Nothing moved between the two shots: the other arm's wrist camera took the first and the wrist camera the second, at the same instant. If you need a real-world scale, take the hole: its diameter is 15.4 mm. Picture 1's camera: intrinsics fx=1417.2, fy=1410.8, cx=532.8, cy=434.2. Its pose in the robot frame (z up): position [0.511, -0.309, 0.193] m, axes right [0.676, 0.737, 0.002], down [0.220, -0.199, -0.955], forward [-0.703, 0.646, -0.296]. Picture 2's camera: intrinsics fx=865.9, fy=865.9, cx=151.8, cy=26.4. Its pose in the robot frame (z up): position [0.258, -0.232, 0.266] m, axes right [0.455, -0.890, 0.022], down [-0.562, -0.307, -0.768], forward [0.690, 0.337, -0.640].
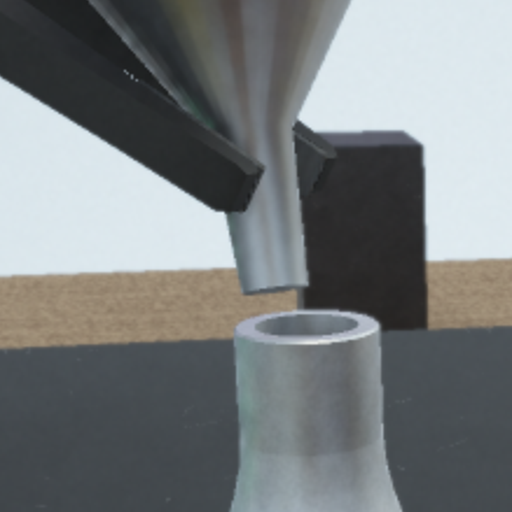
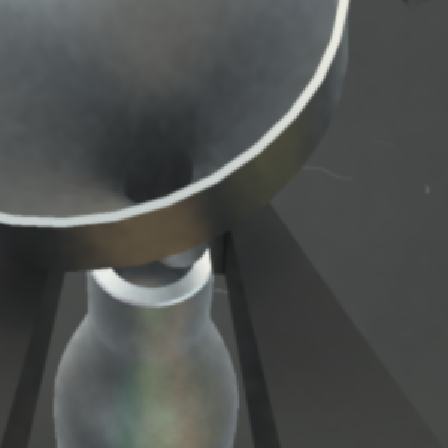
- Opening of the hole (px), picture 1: (306, 325)
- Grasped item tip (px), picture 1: (275, 289)
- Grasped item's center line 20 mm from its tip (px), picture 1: (254, 153)
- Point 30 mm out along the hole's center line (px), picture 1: (297, 120)
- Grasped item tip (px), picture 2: (179, 238)
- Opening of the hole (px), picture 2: (151, 247)
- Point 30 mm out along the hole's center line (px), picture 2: (155, 121)
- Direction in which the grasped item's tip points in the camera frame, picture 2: [0.17, 0.59, 0.79]
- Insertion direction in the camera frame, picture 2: [-0.02, 0.77, 0.64]
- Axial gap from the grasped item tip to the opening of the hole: 6.0 mm
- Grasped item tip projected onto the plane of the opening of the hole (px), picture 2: (178, 260)
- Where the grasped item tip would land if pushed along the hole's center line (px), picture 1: (277, 329)
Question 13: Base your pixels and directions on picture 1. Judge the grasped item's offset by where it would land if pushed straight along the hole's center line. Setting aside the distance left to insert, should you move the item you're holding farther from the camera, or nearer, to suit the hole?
Farther
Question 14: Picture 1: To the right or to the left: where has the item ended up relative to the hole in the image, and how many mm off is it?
To the left, 4.4 mm
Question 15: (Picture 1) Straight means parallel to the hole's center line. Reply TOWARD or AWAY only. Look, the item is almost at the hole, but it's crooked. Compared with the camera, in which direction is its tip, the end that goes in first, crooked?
TOWARD
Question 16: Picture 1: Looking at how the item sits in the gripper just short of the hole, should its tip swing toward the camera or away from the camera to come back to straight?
Its tip should swing 16° away from the camera.
